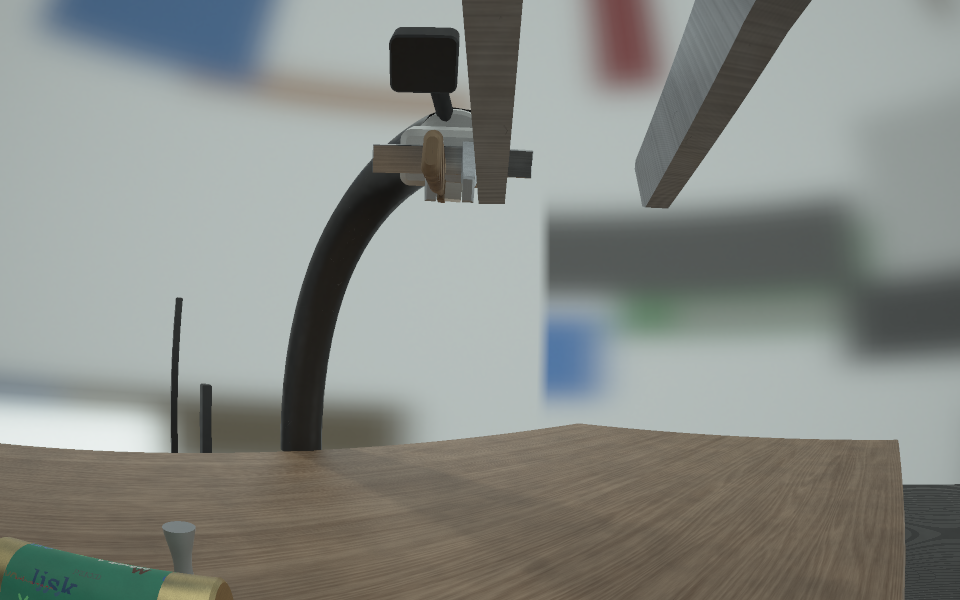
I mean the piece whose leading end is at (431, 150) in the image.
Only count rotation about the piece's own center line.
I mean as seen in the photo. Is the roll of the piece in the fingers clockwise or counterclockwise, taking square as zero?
Clockwise
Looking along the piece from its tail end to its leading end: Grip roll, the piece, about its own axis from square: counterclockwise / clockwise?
Counterclockwise
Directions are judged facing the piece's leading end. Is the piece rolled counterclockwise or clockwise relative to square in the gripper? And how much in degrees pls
Clockwise, 2.8 degrees
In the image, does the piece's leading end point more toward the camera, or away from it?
Toward
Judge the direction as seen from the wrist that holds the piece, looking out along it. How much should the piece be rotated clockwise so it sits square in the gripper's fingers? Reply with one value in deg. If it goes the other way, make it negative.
2.8
